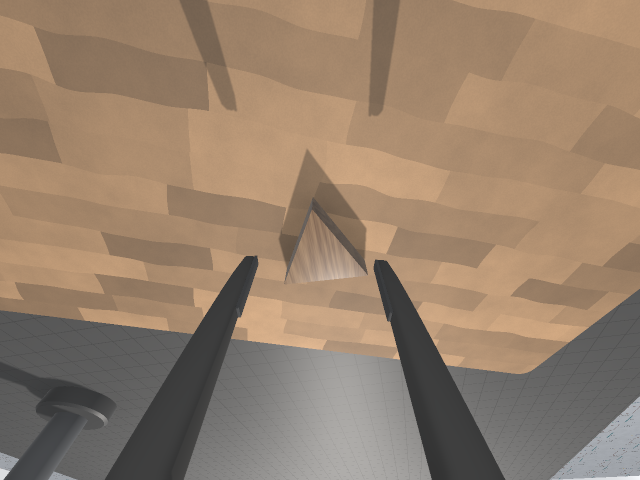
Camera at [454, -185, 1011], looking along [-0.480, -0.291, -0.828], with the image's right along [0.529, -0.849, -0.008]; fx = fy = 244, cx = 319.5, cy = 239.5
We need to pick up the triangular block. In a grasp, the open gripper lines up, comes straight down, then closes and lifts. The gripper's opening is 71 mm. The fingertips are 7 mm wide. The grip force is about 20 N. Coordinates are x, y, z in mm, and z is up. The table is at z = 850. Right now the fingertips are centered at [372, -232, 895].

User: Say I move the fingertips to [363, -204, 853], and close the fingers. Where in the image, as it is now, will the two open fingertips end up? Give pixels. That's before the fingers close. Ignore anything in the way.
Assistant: [229, 216] and [325, 219]

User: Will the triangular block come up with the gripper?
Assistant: No.

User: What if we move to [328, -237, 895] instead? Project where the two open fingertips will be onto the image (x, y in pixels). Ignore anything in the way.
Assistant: [238, 303] and [339, 306]

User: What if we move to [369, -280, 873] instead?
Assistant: [322, 271] and [416, 273]
